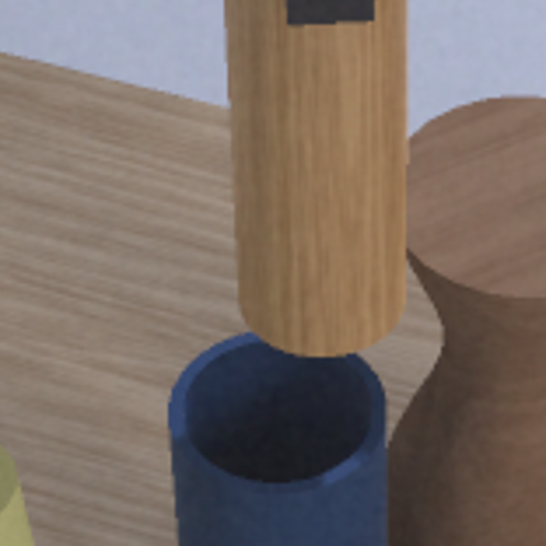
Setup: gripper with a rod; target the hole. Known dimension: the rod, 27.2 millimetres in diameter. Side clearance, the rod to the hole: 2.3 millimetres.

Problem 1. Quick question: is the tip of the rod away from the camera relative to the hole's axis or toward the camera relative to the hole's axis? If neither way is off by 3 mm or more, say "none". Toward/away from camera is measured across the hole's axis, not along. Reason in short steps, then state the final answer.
Lower end at (322, 306), hole at (277, 410)
Gap along the axis ≈ 18.9 mm
Pushed straight in, it lands at (323, 385)
Its miss has a component of 24.1 px away from the camera
Scale that way ≈ 4.49 px/mm
Offset = 24.1 / 4.49 = 5.4 mm
Answer: Away
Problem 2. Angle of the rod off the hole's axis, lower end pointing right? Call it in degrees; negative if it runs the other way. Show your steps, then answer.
Lower end at (322, 306)
50 mm back along its center line: (317, 63)
If it were straight, that would be at (318, 74)
The difference has a component of 0.8 px left
At about 6.67 px/mm, that's 0.8 / 6.67 = 0.1 mm
Its back end leans asin(0.1 / 50) = 0° that way
Answer: 0
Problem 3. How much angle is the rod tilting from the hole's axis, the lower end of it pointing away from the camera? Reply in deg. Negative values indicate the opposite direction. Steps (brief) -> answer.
If it were straight, the rod would be seen about 43° from end-on
It's seen about 46° from end-on
Its back end leans 46 - 43 = 3° away from the camera, so its lower end points toward the camera
Answer: -3
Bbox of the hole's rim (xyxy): [183, 339, 372, 482]
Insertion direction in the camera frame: [-0.01, 0.56, 0.83]
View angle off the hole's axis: 42°
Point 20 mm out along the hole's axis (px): (275, 327)
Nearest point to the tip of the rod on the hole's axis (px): (275, 332)
